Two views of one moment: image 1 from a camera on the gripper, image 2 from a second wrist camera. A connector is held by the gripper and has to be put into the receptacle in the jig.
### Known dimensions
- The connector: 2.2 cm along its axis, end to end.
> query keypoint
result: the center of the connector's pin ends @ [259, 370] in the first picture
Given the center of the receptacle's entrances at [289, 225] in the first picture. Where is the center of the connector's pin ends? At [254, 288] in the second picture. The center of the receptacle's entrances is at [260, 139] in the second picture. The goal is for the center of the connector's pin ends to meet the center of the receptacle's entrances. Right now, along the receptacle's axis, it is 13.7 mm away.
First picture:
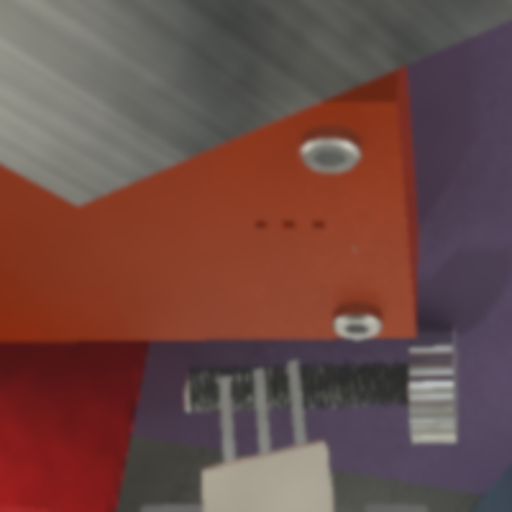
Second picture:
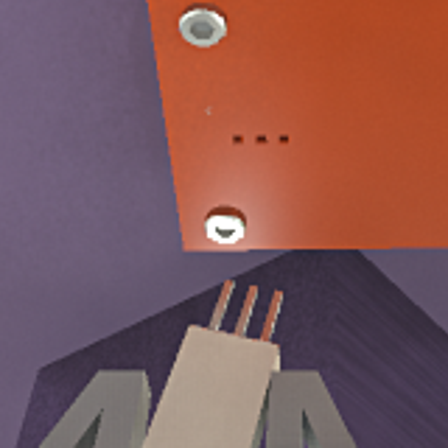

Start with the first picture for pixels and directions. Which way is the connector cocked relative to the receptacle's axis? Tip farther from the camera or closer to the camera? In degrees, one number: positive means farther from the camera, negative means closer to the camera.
-3

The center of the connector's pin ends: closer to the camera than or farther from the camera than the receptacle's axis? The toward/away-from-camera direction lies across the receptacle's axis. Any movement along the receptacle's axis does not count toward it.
Closer

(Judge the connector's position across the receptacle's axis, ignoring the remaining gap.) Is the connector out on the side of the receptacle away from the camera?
No

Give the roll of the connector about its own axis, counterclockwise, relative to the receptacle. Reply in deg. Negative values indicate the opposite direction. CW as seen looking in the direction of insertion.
-1

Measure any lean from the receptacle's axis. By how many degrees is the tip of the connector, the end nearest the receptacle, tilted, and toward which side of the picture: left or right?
13° to the left
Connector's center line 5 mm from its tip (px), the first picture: [265, 445]
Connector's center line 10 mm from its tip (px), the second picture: [220, 391]
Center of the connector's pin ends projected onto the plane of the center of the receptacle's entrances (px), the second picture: [264, 170]
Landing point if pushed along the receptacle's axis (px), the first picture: [280, 196]

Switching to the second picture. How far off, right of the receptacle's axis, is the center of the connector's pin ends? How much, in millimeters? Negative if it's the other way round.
0.8

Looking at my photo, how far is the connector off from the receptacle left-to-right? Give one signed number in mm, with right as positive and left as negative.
+0.8 mm
